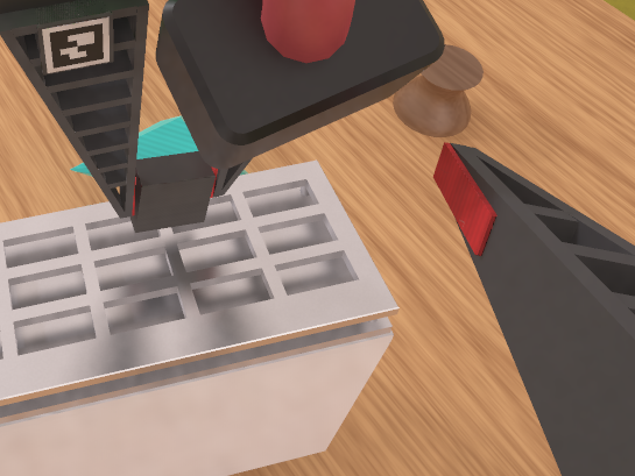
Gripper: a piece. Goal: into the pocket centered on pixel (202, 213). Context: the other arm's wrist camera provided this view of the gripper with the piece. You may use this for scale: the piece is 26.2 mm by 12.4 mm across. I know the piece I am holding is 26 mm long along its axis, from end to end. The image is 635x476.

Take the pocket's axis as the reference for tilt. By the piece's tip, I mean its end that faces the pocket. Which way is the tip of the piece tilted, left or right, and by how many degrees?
Left, 7.1 degrees
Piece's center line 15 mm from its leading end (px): [170, 188]
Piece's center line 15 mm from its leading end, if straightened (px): [164, 187]
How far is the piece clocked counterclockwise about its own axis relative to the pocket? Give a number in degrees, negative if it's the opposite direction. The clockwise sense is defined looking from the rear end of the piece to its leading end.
2.0
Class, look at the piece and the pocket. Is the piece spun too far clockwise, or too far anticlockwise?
anticlockwise
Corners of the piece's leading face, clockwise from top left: [126, 206], [193, 196], [204, 222], [135, 233]
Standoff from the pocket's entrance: 12 mm
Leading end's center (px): [165, 214]
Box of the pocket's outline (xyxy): [164, 194, 241, 233]
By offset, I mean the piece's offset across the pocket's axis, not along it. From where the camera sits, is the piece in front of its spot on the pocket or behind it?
in front
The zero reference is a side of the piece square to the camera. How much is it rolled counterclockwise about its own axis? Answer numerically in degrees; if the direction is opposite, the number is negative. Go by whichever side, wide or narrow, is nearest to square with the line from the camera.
25.0
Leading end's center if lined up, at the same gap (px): [203, 193]
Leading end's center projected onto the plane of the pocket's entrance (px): [165, 235]
